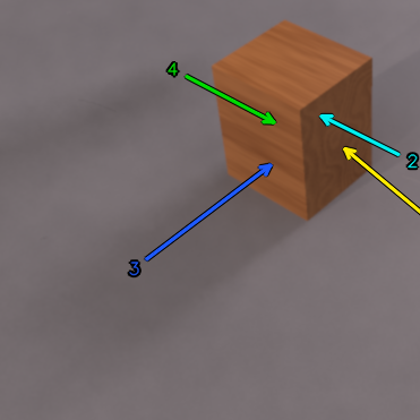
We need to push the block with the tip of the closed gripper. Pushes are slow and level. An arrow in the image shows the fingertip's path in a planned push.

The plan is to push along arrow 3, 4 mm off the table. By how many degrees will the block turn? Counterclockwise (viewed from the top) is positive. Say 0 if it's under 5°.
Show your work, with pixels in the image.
The push goes from (146, 259) to (270, 165).
In the image, it goes mostly right.
The center of mass is at (296, 119). Projected to the push's height, it's at (299, 160).
The push's line passes above the center of mass.
Pushing right, above the center of mass, turns it clockwise.
Answer: -24
